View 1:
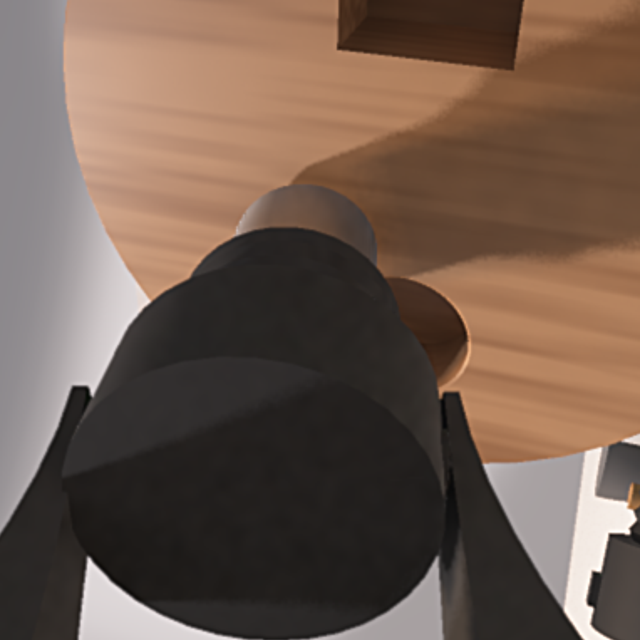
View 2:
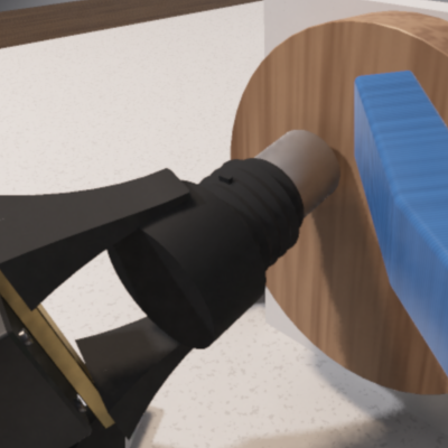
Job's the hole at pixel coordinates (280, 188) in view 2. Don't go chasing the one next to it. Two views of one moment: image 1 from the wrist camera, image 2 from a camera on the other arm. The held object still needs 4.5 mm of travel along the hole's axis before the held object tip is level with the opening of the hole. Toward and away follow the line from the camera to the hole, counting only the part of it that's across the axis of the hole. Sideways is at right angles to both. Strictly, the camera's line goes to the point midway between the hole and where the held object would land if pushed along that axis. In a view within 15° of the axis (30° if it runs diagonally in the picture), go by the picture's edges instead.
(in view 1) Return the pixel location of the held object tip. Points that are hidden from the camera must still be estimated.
[305, 248]

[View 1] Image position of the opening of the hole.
[398, 338]

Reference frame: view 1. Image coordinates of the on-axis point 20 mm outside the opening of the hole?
[374, 396]

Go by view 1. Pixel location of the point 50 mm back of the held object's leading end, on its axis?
[276, 390]

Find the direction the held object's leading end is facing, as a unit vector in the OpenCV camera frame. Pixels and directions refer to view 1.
[0.10, -0.53, 0.84]

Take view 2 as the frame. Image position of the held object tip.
[310, 161]

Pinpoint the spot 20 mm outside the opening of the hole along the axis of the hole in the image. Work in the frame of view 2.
[244, 203]

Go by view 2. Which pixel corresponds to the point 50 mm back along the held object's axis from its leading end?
[220, 236]

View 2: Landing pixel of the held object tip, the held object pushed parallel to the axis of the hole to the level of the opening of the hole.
[318, 158]

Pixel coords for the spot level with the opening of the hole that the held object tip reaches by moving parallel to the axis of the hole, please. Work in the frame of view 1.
[312, 238]

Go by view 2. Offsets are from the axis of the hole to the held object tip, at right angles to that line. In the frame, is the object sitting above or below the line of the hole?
Above

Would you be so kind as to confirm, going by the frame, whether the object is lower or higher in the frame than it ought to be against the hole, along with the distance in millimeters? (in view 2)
Higher, 4.7 mm

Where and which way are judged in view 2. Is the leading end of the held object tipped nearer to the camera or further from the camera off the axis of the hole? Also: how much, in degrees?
Nearer, 3°

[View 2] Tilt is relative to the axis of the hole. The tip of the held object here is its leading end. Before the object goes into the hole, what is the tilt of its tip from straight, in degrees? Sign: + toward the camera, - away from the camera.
+3°

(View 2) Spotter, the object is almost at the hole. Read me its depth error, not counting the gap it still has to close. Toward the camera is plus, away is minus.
+27.2 mm

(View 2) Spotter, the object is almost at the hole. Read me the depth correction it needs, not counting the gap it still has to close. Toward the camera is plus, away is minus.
-27.2 mm

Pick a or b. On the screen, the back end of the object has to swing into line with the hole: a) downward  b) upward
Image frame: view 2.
b
